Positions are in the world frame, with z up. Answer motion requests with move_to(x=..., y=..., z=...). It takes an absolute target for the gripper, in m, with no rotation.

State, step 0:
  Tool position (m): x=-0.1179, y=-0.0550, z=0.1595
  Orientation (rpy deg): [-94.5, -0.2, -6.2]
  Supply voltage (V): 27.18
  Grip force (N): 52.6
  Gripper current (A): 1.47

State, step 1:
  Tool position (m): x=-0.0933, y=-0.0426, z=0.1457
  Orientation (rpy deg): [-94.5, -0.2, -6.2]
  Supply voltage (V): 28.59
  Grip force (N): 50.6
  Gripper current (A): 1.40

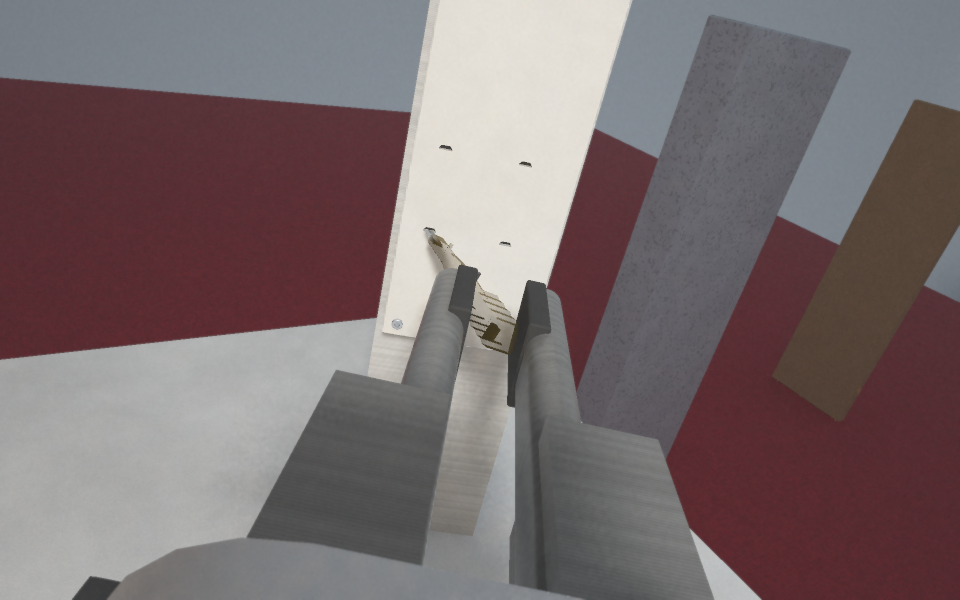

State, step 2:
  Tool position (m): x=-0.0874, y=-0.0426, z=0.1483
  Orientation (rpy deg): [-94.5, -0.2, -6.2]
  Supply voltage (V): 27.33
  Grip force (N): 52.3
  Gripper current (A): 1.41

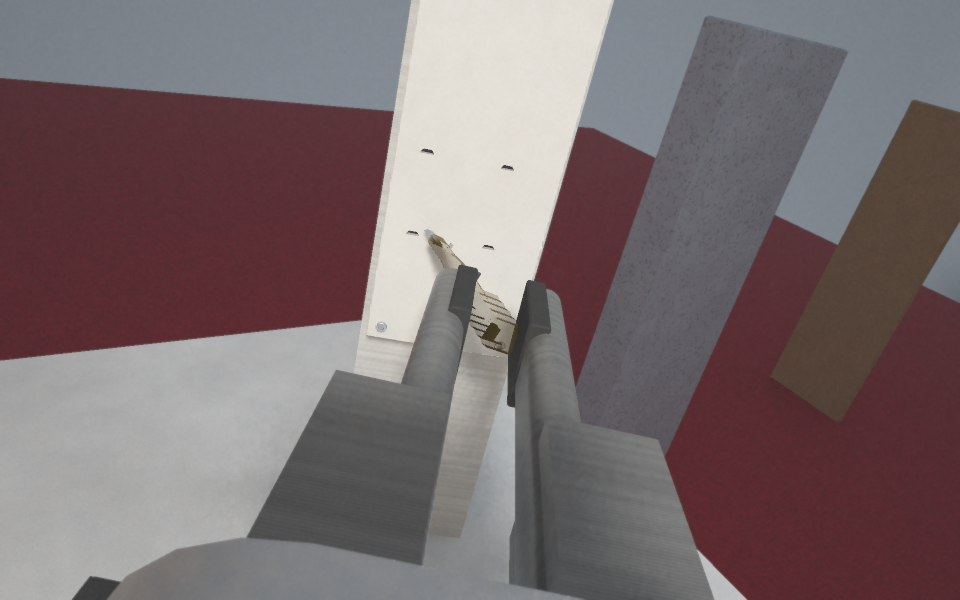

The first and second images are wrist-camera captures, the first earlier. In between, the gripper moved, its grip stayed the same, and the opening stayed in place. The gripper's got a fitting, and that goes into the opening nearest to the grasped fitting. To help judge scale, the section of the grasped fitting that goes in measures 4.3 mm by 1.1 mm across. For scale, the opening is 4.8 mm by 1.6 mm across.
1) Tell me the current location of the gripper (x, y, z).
x=-0.0874, y=-0.0426, z=0.1483
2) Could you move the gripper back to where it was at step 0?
move_to(x=-0.1179, y=-0.0550, z=0.1595)
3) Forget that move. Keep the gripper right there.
move_to(x=-0.0874, y=-0.0426, z=0.1483)
